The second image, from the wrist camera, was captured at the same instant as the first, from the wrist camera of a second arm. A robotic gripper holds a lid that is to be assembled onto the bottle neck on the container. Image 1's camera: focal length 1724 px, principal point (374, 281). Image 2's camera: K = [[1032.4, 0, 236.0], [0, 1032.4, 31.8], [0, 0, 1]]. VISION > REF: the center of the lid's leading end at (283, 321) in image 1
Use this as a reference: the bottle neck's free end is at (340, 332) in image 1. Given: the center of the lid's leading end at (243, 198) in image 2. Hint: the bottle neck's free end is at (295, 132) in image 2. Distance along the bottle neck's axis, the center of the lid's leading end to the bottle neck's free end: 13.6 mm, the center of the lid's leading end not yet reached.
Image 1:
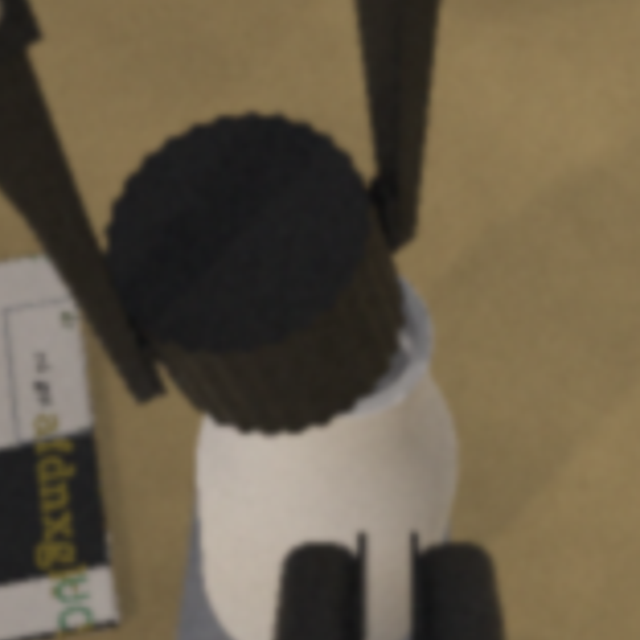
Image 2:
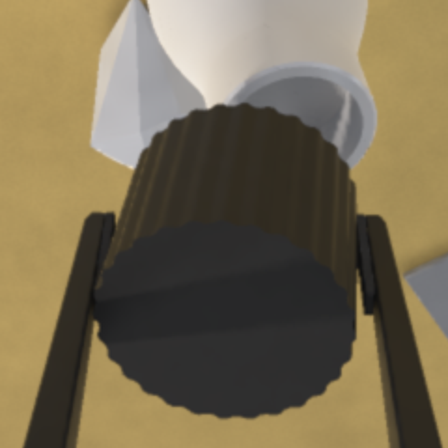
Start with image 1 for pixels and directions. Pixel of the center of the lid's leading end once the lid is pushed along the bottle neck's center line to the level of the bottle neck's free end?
(281, 368)

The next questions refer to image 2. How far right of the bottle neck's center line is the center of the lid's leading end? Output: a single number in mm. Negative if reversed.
-9.8

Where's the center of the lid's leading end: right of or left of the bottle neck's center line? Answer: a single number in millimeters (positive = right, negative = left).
-9.8

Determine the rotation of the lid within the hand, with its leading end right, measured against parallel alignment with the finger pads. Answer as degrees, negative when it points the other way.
6

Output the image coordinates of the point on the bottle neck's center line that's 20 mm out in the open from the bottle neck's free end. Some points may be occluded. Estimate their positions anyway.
(319, 221)

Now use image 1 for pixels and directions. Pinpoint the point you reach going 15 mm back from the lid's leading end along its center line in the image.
(256, 269)

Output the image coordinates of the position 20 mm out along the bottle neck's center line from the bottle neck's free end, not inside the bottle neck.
(347, 259)

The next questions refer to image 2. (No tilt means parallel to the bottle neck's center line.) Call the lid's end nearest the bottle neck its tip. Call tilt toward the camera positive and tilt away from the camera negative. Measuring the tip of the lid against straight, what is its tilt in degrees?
-7°

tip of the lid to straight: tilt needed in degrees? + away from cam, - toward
-7°

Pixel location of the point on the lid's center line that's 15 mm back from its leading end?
(232, 268)

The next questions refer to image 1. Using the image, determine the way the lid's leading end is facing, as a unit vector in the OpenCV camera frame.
[0.17, 0.45, 0.88]

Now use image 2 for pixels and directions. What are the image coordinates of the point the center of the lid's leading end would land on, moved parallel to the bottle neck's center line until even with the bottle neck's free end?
(232, 139)

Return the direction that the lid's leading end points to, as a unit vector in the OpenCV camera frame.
[0.11, -0.47, 0.88]
